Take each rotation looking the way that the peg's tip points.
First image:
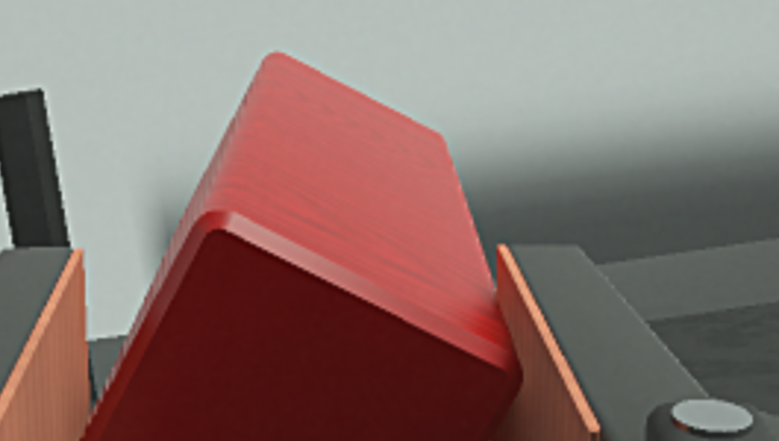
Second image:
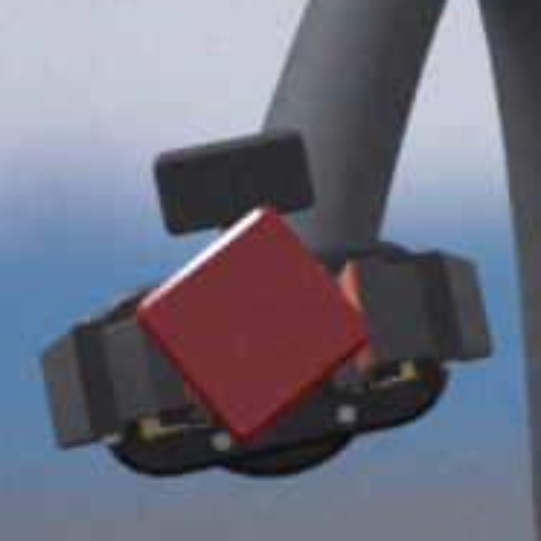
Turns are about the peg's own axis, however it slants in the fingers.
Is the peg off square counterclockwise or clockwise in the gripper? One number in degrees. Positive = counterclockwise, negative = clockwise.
-27
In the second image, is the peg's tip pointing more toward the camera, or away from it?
Toward
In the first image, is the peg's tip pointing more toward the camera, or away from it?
Away
